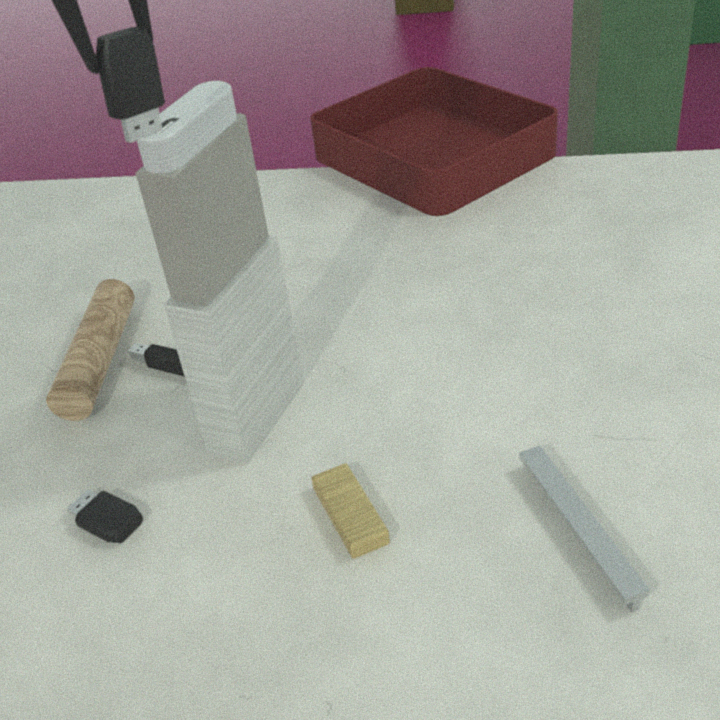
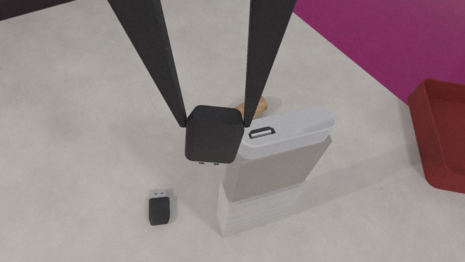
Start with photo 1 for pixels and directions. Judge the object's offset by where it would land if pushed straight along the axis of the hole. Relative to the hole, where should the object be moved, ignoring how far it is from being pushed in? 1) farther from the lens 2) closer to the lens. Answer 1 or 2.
1
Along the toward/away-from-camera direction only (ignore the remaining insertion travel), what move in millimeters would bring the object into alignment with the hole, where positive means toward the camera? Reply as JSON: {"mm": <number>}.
{"mm": -36.8}
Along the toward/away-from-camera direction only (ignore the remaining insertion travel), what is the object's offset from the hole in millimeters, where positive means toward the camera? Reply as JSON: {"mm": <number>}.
{"mm": 36.8}
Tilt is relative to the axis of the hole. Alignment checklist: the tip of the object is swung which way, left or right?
left
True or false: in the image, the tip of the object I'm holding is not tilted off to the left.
False
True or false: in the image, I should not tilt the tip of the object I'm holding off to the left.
True
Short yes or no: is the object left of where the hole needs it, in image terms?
Yes
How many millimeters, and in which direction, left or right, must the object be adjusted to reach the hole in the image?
8.6 mm, right
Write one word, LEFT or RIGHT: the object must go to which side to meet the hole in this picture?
RIGHT
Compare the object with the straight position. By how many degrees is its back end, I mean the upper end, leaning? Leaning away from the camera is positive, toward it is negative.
+4°
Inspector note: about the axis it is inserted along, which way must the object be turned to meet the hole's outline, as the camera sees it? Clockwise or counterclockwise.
counterclockwise
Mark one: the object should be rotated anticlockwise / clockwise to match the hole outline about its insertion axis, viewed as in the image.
anticlockwise
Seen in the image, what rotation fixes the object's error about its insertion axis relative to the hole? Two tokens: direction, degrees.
anticlockwise 18
